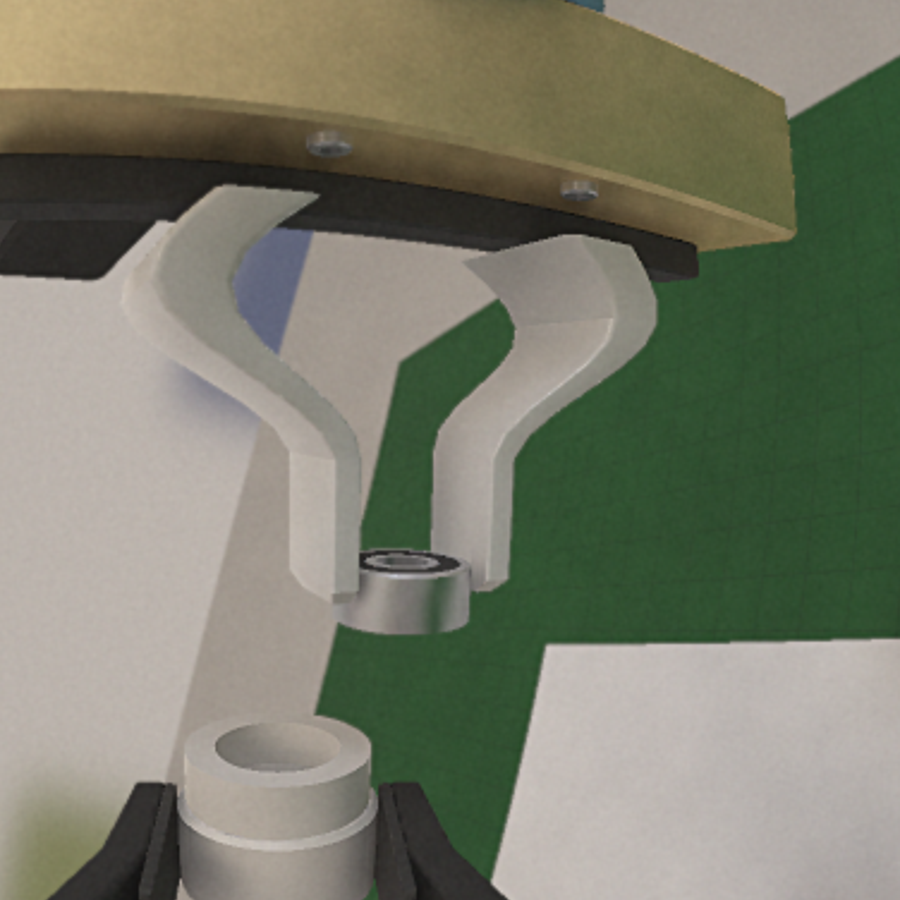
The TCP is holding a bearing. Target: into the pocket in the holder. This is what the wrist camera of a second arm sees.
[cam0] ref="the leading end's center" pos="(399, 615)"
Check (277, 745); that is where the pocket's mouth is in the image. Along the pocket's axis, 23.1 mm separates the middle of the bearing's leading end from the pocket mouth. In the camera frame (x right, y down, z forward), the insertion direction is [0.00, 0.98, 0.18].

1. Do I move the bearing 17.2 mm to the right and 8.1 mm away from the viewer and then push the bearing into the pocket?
Not yet. That move goes the wrong way. Move the bearing 17.2 mm to the left and 8.1 mm away from the viewer. Then guide it straight in.
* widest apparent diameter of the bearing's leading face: 136 px
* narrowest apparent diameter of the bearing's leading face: 35 px
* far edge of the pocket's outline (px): (282, 722)
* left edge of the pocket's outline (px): (215, 743)
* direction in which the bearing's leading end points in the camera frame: [0.00, 0.98, 0.19]
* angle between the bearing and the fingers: 0°
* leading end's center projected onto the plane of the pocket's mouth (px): (392, 770)
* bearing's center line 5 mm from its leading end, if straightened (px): (401, 579)
